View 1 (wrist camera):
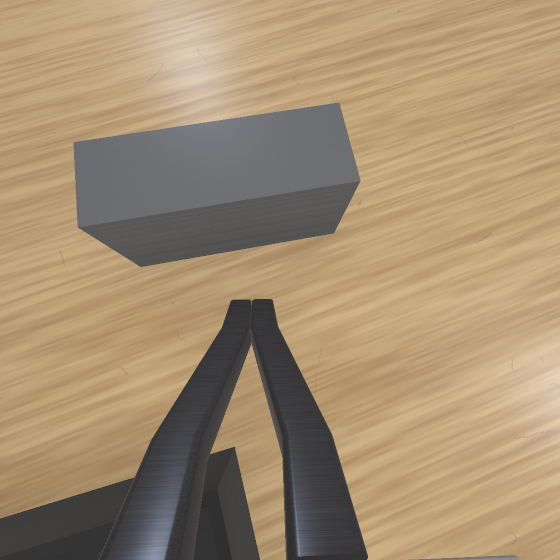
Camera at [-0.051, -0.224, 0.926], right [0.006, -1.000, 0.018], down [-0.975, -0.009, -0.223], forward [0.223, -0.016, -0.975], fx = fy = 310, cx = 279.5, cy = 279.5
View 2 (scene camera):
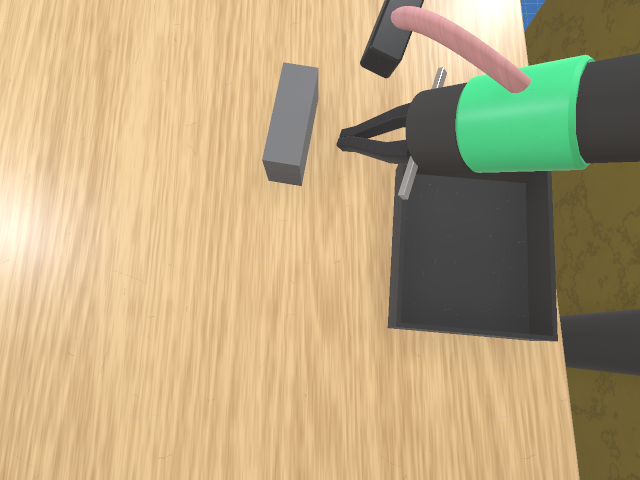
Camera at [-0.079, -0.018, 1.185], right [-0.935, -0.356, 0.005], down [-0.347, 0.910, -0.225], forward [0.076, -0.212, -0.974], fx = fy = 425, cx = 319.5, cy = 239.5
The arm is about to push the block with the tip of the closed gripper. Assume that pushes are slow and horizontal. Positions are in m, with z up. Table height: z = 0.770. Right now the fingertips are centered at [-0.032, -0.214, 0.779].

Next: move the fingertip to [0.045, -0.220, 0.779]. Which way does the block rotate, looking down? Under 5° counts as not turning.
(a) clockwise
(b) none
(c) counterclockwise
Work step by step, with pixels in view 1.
The push goes from [252, 310] to [267, 165].
In view 1, it goes mostly up.
The center of mass is at [226, 195]. Projected to the push's height, it's at [231, 212].
The push's line passes right of the center of mass.
Pushing up, right of the center of mass, turns it counterclockwise.
Answer: c
